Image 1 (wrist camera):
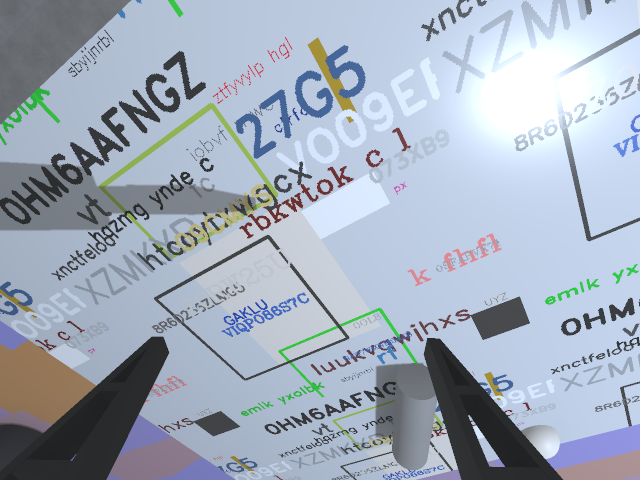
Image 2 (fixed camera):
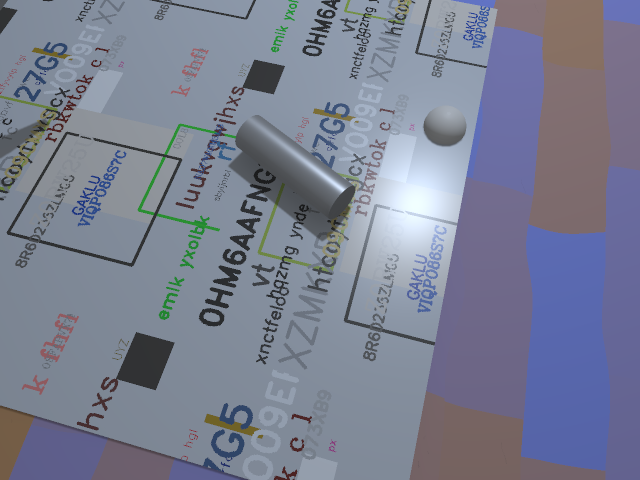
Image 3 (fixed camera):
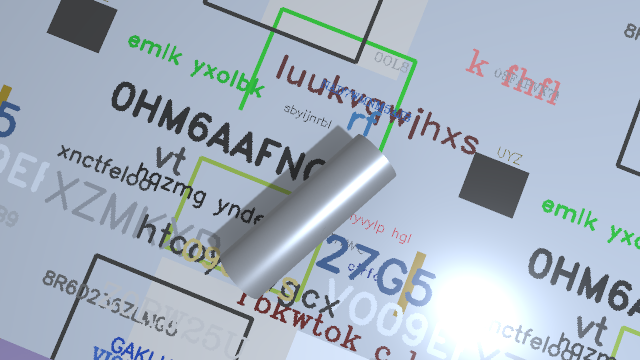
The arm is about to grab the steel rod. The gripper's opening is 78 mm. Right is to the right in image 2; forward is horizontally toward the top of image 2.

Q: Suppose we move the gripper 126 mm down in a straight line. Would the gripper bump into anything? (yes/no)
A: yes
